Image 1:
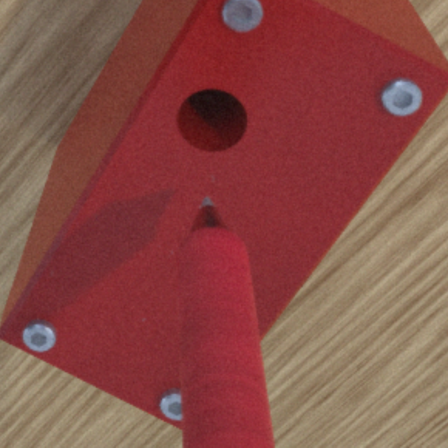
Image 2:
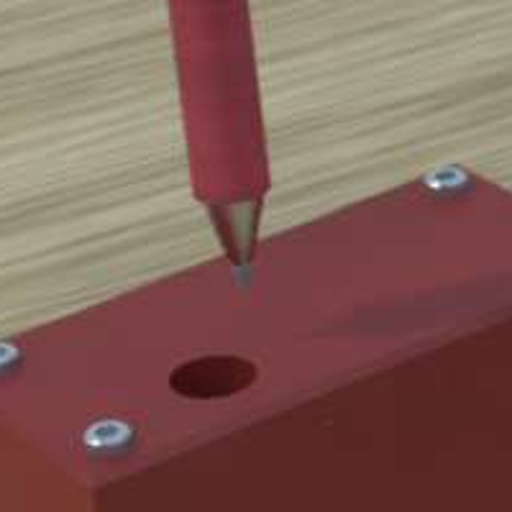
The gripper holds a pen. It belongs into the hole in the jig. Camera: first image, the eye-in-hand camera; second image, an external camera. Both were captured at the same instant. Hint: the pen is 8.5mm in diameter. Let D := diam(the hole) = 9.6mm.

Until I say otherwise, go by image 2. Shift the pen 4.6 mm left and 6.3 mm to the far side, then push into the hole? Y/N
No. That move goes the wrong way. Swing the pen's tail end 5.9 degrees to the near side, pivoting on its leading end. Shift the pen 4.6 mm left and 6.3 mm to the near side. Then slide it straight in.
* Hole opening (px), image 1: [212, 120]
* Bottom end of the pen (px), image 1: [206, 199]
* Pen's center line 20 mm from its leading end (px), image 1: [216, 312]
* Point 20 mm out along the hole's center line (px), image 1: [212, 202]
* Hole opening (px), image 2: [212, 376]
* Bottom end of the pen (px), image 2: [244, 284]
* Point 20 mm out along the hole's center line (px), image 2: [191, 210]
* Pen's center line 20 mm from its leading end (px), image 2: [221, 110]
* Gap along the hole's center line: 7.4 mm
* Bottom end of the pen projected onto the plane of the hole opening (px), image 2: [251, 344]
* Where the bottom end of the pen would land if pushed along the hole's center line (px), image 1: [206, 170]

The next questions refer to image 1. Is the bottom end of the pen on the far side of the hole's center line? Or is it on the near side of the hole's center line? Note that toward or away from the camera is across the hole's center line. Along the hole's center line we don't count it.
Far side

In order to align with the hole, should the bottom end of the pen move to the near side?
Yes
